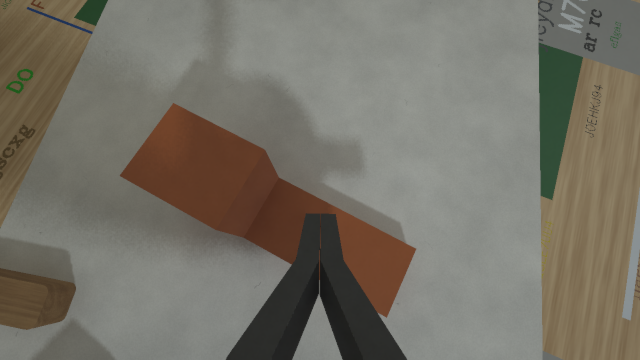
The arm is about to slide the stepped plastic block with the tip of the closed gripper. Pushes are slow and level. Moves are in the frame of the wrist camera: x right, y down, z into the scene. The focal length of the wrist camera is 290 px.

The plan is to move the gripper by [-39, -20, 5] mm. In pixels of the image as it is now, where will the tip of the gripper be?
[230, 183]

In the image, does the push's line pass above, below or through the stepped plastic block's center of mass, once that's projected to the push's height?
Through it

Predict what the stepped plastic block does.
It slides along with almost no turn.
